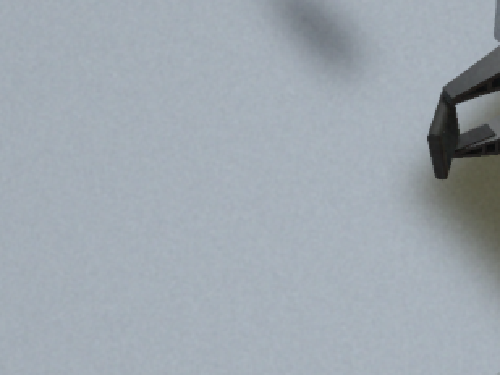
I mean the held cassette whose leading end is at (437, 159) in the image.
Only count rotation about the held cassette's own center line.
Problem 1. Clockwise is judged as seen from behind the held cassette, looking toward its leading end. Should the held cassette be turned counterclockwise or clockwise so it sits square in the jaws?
counterclockwise
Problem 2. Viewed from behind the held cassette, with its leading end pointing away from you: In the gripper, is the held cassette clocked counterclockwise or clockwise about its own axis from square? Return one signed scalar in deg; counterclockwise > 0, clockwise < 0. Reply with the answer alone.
-8
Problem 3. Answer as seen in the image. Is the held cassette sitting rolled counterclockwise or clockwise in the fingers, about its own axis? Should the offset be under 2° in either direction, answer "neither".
counterclockwise
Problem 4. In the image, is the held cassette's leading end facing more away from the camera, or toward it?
toward
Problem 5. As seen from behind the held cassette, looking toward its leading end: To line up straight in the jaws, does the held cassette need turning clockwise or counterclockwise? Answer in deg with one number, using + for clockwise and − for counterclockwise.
-8
